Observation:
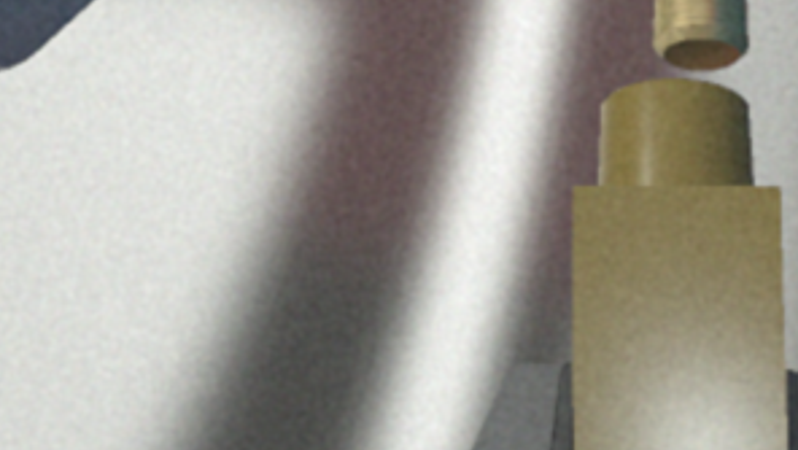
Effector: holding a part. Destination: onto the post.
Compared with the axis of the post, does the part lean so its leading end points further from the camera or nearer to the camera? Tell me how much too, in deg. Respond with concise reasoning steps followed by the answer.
Leading end at (675, 107)
20 mm back along its center line: (678, 320)
If it were straight, that would be at (671, 320)
The difference has a component of 0.0 px nearer to the camera
At about 2.17 px/mm, that's 0.0 / 2.17 = 0.0 mm
Its back end leans asin(0.0 / 20) = 0° that way
Final answer: 0°
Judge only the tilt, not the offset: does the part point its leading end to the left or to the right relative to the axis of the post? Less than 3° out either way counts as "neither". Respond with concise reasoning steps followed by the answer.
Leading end at (675, 107)
20 mm back along its center line: (678, 320)
If it were straight, that would be at (671, 320)
The difference has a component of 6.6 px to the right
At about 10.89 px/mm, that's 6.6 / 10.89 = 0.6 mm
Its back end leans asin(0.6 / 20) = 2° that way, so its leading end points to the left
Final answer: neither
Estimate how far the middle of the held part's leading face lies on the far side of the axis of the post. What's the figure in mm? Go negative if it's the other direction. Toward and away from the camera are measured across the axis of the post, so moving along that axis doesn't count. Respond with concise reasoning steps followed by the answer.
Leading end at (675, 107), post at (701, 55)
Gap along the axis ≈ 3.6 mm
Pushed straight on, it lands at (675, 75)
Its miss has a component of 20.6 px further from the camera
Scale that way ≈ 3.97 px/mm
Offset = 20.6 / 3.97 = 5.2 mm
Final answer: +5.2
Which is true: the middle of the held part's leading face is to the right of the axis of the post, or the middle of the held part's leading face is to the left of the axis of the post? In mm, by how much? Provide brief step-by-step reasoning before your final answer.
Leading end at (675, 107), post at (701, 55)
Gap along the axis ≈ 3.6 mm
Pushed straight on, it lands at (675, 75)
Its miss has a component of 25.2 px to the left
Scale that way ≈ 9.36 px/mm
Offset = 25.2 / 9.36 = 2.7 mm
Final answer: 2.7 mm left
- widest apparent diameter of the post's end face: 76 px
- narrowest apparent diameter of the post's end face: 33 px
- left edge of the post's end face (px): (663, 54)
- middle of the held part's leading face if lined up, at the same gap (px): (701, 88)
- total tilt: 2°
